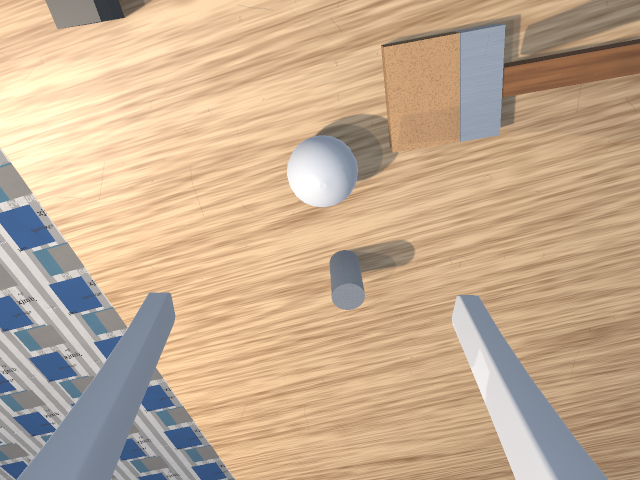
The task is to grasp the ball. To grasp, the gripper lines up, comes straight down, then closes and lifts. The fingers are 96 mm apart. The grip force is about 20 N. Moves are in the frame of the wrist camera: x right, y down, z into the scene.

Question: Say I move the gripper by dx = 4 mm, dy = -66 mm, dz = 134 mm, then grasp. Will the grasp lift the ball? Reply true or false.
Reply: true

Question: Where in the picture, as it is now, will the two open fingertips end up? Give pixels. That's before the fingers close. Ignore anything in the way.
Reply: (250, 173) and (394, 175)

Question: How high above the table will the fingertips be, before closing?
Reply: 25 mm

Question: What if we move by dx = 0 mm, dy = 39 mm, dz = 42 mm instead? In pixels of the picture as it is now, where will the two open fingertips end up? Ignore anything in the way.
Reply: (206, 378) and (423, 379)

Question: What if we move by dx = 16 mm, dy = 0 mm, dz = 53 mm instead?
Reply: (246, 287) and (451, 289)

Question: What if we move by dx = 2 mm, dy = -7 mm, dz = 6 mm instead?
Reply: (183, 282) and (453, 285)

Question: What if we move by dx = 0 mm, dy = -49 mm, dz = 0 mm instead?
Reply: (173, 159) and (454, 164)
